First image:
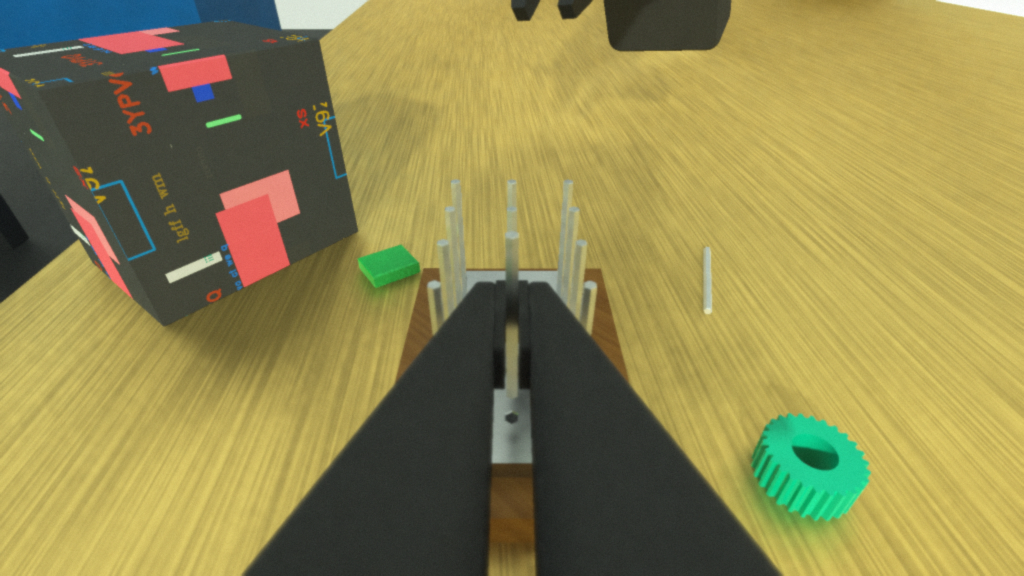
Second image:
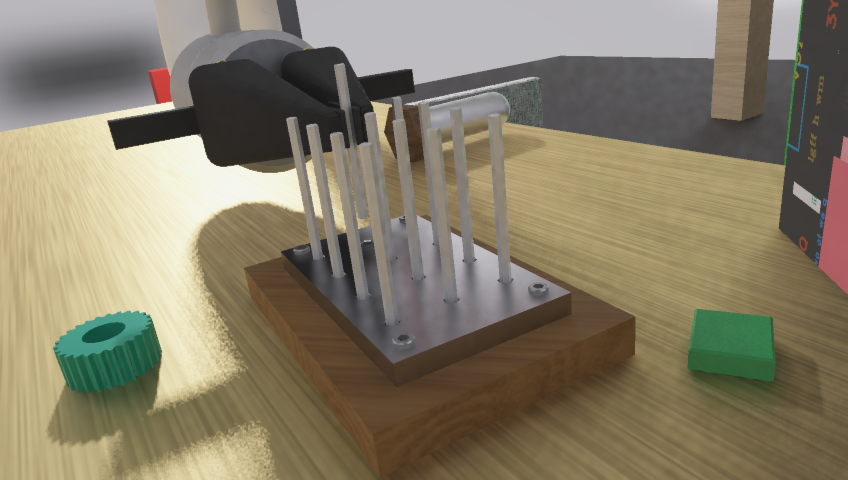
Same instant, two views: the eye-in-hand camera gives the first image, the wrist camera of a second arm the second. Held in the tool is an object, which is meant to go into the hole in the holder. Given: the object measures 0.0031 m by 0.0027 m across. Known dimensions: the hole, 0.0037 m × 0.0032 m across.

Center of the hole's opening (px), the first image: [511, 417]
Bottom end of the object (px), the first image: [512, 394]
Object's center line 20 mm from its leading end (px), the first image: [512, 335]
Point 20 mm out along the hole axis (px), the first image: [511, 362]
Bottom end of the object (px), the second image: [363, 217]
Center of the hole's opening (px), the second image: [367, 242]
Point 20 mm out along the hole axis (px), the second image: [357, 182]
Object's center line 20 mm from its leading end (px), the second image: [353, 155]
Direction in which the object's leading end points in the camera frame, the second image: [0.11, 0.92, 0.37]
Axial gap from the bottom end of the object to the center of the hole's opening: 8.5 mm
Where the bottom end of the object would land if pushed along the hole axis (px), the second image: [366, 242]
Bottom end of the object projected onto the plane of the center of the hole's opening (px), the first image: [511, 417]

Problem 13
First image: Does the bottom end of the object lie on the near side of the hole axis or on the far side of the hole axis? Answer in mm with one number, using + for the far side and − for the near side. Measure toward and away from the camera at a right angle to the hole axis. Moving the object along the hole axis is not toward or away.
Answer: 0.0
